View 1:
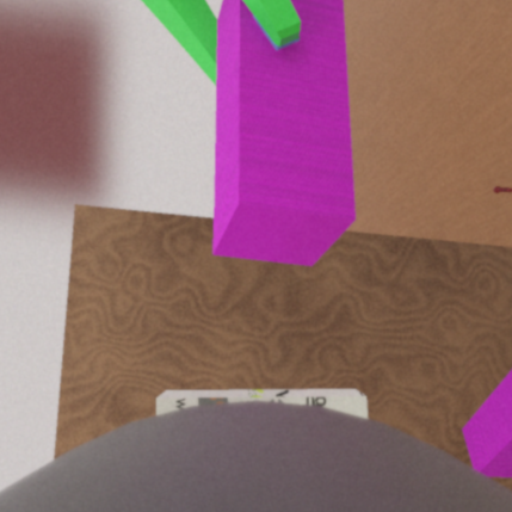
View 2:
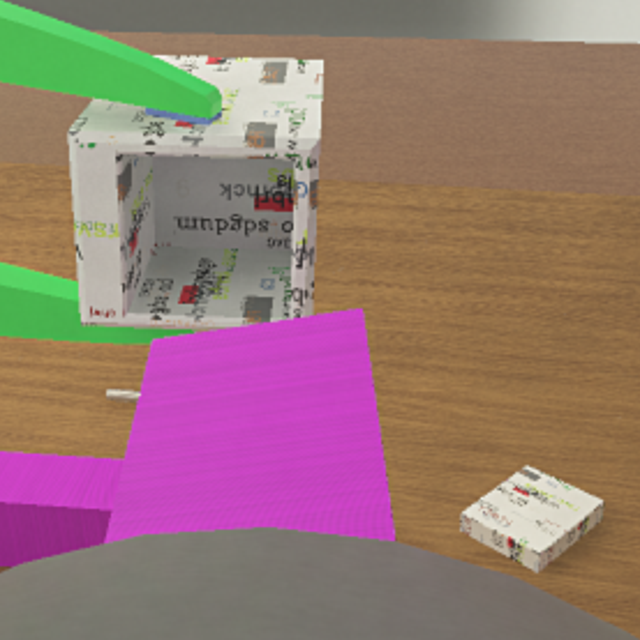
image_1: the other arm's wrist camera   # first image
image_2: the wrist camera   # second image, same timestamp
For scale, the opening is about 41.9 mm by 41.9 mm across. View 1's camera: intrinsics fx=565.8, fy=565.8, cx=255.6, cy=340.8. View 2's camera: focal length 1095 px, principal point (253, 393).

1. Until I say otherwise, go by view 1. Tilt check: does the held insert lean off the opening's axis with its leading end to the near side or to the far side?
Near side
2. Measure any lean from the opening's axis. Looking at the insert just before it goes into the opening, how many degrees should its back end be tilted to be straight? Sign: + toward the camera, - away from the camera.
+2°
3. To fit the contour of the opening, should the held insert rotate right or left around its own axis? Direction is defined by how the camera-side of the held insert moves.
Left
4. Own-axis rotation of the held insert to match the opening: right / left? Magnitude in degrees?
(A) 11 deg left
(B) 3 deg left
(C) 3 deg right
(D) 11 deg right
A
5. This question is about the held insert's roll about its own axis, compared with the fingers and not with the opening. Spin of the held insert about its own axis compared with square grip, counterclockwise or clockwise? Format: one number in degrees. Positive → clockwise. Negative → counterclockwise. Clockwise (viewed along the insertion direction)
-11
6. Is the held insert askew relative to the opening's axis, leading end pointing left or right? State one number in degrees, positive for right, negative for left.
-1
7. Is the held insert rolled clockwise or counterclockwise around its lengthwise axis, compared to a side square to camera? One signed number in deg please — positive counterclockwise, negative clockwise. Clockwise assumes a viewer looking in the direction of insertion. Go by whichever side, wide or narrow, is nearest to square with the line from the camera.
19
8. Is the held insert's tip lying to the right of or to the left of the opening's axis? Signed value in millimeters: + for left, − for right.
-10.3
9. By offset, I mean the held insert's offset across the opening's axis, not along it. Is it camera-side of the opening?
No.
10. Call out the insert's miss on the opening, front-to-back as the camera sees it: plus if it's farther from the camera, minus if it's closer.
+21.2 mm
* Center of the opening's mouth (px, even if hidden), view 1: (252, 405)
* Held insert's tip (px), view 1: (279, 238)
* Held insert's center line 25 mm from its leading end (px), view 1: (278, 177)
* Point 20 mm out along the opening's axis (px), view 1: (251, 341)
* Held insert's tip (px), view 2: (274, 414)
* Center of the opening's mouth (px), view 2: (207, 241)
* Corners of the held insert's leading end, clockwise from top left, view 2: (152, 339), (362, 307), (387, 483), (195, 509)
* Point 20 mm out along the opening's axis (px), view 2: (198, 271)
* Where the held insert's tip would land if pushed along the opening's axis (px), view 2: (286, 291)
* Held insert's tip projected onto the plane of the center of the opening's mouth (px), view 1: (285, 412)
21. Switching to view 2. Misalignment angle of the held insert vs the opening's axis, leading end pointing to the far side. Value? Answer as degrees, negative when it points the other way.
-1
